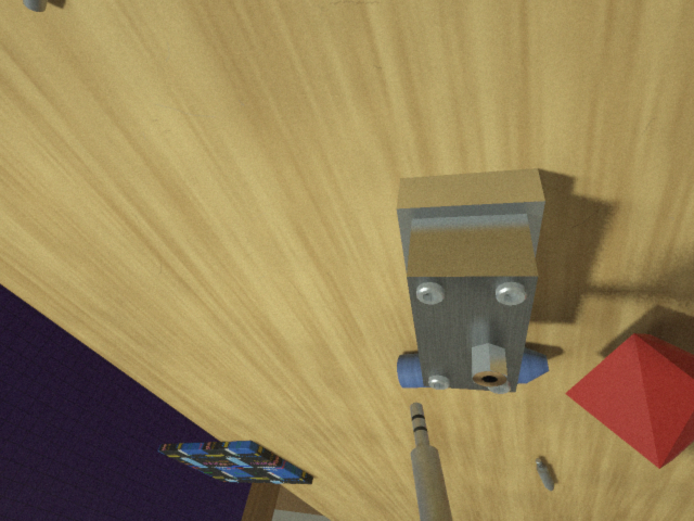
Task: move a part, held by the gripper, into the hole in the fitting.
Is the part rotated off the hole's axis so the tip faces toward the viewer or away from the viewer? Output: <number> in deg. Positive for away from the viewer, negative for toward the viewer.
13
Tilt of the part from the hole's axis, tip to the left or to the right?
Left
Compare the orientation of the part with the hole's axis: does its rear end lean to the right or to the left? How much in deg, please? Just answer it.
Right, 12°
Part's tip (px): [415, 405]
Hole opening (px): [489, 379]
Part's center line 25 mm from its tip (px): [432, 500]
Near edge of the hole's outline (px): [490, 375]
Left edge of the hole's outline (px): [481, 378]
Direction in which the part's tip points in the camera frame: [0.00, -0.55, 0.84]
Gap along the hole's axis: 10.7 mm
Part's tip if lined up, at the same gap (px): [492, 416]
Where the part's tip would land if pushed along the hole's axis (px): [417, 369]
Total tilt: 18°
